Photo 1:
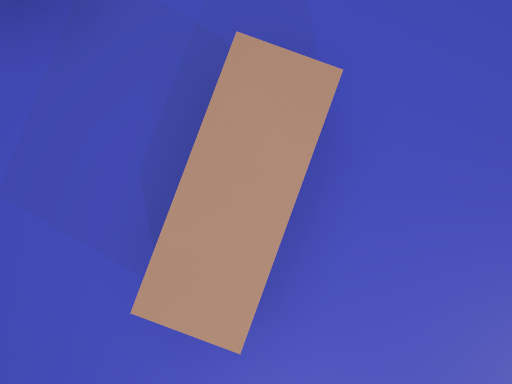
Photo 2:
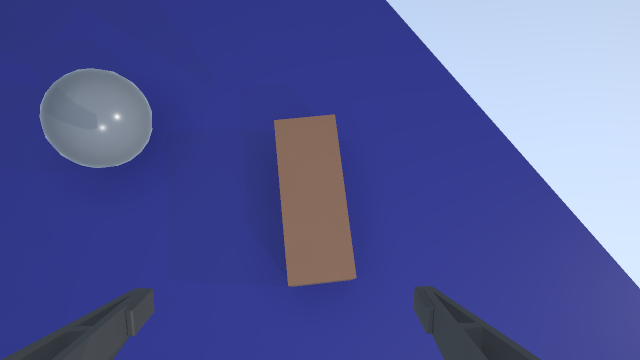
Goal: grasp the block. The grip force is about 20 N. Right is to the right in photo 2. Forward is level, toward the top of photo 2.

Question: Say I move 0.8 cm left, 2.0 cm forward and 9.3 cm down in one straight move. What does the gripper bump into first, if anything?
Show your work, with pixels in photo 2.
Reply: Path of the gripper's tip: [284, 298] to [283, 260]
Height above the table: 16.8 cm to 7.5 cm
Nothing is in the way.
Answer: Nothing

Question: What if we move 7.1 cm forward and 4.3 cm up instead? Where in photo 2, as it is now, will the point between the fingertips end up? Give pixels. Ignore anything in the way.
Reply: [279, 38]

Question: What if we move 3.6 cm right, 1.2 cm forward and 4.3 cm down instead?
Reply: [371, 268]

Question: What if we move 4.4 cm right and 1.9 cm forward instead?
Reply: [411, 240]

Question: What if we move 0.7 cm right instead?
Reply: [306, 298]

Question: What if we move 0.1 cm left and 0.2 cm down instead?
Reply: [282, 298]

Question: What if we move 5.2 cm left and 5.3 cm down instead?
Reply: [181, 296]

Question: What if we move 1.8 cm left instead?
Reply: [231, 298]

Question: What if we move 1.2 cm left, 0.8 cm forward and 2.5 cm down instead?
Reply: [259, 278]
